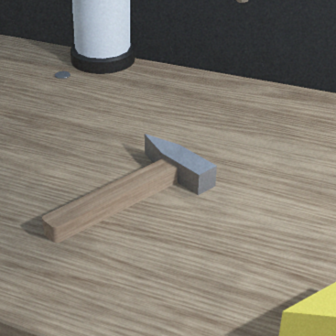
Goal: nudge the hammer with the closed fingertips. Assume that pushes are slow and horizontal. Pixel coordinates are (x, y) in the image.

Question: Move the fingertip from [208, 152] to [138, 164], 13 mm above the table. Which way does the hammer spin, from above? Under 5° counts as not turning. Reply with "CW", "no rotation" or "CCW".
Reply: CCW
